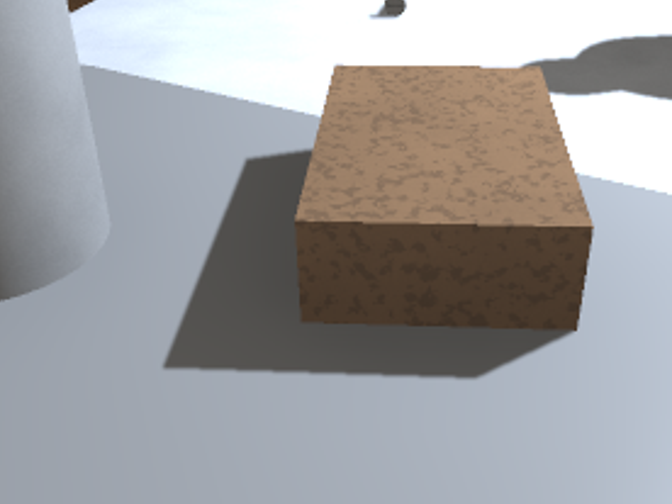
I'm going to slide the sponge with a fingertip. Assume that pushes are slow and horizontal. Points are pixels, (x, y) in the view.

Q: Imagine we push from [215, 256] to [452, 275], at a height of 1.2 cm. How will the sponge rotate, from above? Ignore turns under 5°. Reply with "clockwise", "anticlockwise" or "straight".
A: anticlockwise
